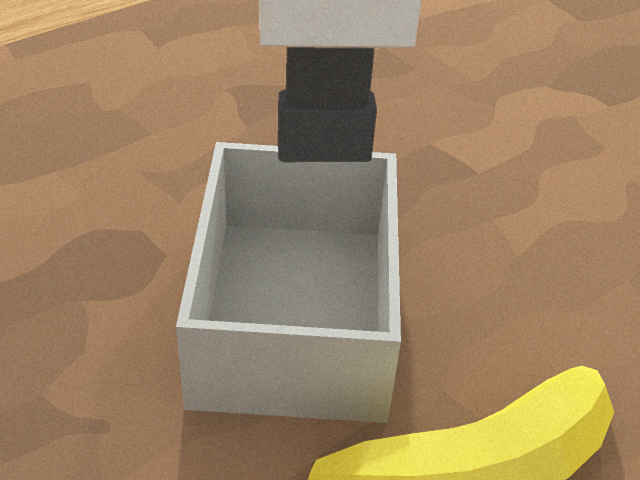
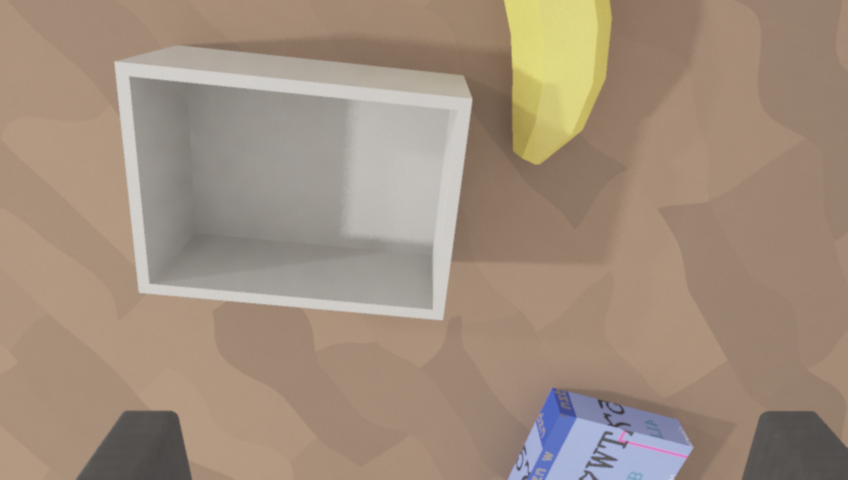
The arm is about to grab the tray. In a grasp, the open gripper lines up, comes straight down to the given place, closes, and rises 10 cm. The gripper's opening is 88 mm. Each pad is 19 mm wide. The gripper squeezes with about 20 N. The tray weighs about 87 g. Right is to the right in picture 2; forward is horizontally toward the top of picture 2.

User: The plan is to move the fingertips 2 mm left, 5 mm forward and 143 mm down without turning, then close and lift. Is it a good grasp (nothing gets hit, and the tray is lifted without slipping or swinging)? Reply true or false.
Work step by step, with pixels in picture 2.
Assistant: Open fingertips: [323, 170] and [556, 169]
Their height above the table: 24 mm
Way in: clear.
The fingers overlap it by 26 mm from their tips.
Width at the pads: 5 mm
Once gripped, the pads press on it head-on.
Weight: about 87 g
Center of mass: [310, 175], 55 mm horizontally from the middle of where it's gripped
The pads can hold that.
Answer: true

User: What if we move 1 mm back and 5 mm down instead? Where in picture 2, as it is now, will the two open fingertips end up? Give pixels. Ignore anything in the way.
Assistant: [202, 444] and [727, 445]

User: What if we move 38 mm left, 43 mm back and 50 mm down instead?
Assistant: [142, 446] and [472, 447]
